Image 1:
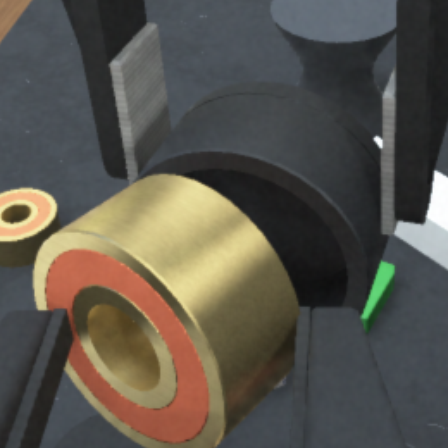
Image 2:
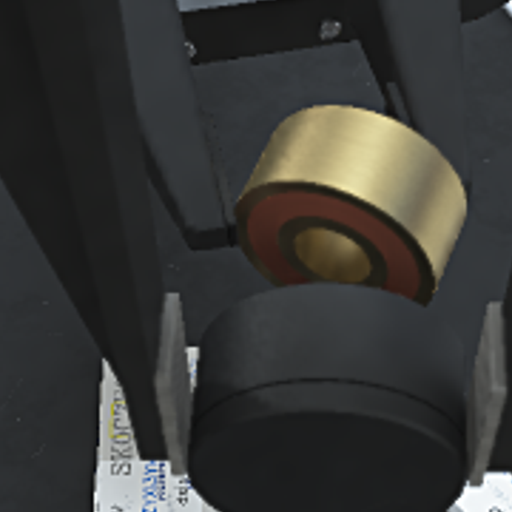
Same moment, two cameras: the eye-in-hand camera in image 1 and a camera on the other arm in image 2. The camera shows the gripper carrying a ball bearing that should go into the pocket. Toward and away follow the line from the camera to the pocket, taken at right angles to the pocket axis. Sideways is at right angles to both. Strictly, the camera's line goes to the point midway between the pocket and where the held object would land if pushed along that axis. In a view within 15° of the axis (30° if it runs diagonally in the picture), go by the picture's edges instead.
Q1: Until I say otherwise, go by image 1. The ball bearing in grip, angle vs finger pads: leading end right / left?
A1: right
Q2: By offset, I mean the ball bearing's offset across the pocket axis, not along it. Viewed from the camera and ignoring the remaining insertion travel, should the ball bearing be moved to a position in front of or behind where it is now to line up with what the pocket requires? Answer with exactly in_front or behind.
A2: behind
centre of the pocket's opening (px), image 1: [240, 261]
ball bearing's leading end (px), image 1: [203, 283]
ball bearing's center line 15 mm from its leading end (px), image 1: [135, 338]
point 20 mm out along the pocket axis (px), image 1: [197, 341]
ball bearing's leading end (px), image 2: [332, 256]
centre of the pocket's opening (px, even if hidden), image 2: [330, 362]
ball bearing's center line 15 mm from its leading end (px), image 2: [361, 193]
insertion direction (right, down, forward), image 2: [-0.05, 0.87, -0.49]
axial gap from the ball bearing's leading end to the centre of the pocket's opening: 16.5 mm
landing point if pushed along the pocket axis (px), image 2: [329, 332]
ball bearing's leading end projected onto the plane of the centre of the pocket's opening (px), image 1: [239, 220]
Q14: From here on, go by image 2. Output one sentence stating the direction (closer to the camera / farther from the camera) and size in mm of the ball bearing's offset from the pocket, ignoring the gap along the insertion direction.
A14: The ball bearing is 9.2 mm closer to the camera.
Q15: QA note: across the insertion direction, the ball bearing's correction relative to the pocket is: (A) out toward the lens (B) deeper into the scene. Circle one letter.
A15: B
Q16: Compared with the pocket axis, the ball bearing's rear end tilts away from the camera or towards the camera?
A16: towards
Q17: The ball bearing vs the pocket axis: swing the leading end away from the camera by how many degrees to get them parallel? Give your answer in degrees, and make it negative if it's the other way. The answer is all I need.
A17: -3
